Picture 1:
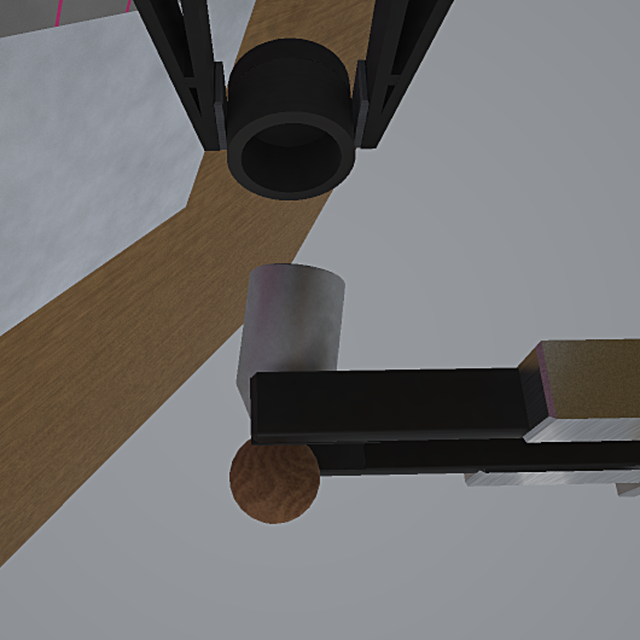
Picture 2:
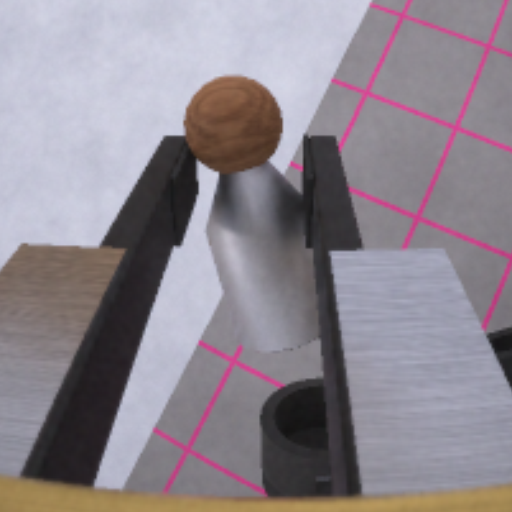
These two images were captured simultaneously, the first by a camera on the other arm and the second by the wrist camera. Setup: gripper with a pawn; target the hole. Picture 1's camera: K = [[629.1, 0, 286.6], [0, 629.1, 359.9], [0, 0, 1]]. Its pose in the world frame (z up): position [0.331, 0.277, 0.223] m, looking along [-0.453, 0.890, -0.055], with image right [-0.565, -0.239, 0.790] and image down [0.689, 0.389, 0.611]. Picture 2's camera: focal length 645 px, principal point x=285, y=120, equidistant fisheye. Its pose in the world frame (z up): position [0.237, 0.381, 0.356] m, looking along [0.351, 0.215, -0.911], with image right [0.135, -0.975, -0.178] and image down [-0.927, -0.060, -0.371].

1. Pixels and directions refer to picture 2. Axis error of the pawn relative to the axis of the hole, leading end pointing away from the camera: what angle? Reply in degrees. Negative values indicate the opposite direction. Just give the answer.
-7
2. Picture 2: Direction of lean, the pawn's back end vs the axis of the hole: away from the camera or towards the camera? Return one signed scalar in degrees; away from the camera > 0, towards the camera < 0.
7
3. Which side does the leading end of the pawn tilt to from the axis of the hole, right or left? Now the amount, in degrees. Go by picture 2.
Right, 14 degrees
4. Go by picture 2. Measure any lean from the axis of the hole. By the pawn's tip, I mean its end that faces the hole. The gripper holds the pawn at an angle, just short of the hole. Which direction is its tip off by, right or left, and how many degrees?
Right, 14 degrees
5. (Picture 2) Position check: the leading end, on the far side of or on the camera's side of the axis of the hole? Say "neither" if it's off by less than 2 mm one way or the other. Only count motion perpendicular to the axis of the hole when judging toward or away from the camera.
neither
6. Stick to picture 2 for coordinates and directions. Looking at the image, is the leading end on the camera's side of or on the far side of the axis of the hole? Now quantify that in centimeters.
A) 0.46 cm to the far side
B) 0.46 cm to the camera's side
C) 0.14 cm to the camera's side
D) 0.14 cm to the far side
C
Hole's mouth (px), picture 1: x=291, y=160
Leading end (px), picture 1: x=297, y=278
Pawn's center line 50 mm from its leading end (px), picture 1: x=274, y=479
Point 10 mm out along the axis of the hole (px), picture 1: x=292, y=191
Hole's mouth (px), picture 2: x=323, y=416
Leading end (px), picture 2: x=287, y=327
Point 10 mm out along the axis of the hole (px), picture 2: x=324, y=387
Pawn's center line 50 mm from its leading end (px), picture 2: x=232, y=122
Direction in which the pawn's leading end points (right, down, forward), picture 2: [0.24, 0.96, 0.13]
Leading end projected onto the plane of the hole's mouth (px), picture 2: x=286, y=419
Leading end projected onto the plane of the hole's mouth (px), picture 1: x=294, y=184
